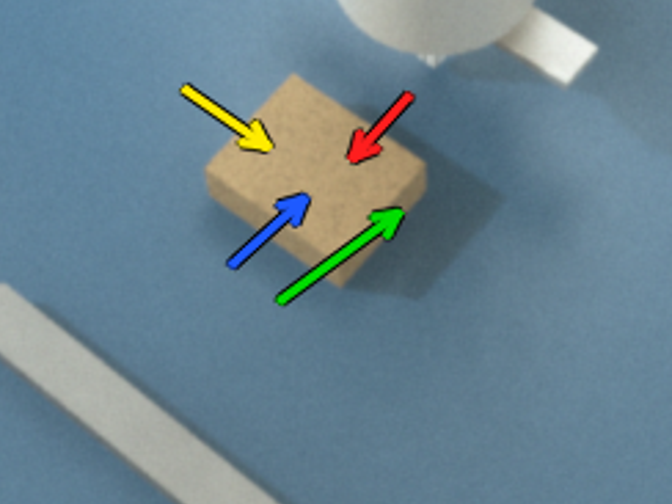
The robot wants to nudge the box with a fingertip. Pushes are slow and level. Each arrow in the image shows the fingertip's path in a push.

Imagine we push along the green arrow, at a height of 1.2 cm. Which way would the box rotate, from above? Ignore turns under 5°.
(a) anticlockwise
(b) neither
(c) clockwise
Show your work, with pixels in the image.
The push goes from (281, 300) to (398, 213).
In the image, it goes mostly right.
The center of mass is at (316, 179).
The push's line passes below the center of mass.
Pushing right, below the center of mass, turns it counterclockwise.
Answer: a
